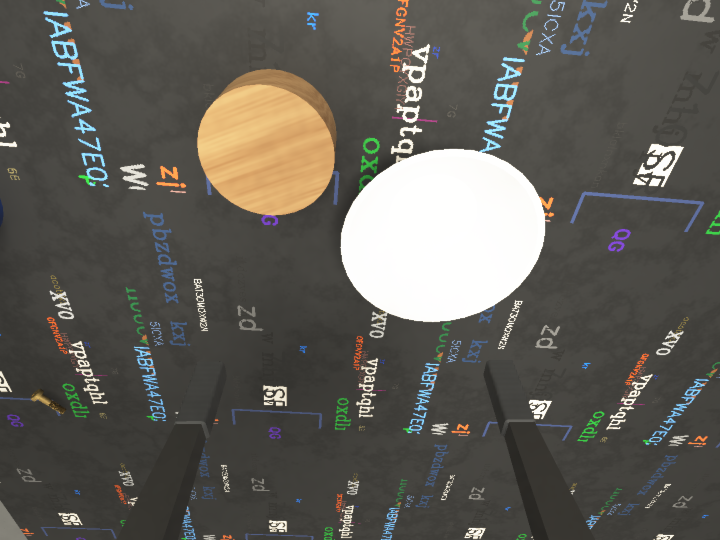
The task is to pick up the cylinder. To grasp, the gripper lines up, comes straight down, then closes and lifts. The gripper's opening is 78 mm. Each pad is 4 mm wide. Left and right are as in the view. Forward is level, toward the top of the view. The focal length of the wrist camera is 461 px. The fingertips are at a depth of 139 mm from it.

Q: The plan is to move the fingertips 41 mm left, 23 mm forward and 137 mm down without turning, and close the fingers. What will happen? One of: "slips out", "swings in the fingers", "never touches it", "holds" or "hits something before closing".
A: holds

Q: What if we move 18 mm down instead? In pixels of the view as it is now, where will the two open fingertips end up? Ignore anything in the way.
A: (238, 328) and (472, 327)

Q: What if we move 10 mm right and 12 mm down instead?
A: (265, 339) and (506, 338)
